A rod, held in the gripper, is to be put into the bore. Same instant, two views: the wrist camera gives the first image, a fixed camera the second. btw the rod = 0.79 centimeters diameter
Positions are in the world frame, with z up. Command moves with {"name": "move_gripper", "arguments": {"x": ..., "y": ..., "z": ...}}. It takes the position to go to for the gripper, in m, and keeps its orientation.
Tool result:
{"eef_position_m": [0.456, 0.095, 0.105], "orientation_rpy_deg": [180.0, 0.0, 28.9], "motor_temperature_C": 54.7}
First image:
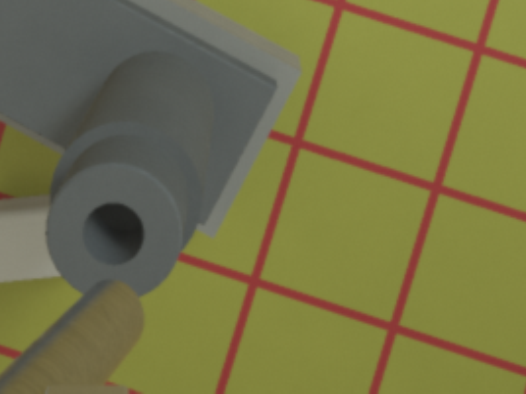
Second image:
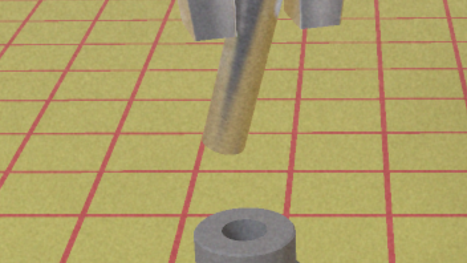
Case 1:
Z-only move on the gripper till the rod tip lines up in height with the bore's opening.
{"name": "move_gripper", "arguments": {"x": 0.456, "y": 0.095, "z": 0.087}}
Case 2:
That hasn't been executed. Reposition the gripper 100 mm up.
{"name": "move_gripper", "arguments": {"x": 0.456, "y": 0.095, "z": 0.205}}
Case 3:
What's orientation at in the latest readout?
[180.0, 0.0, 28.9]
